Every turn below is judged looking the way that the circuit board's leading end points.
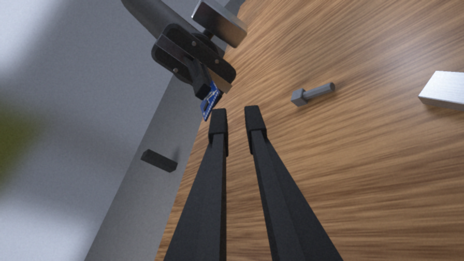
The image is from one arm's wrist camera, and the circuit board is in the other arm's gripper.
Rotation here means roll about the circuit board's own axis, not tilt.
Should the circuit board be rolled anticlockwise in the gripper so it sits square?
yes
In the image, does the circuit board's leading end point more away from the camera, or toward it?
toward
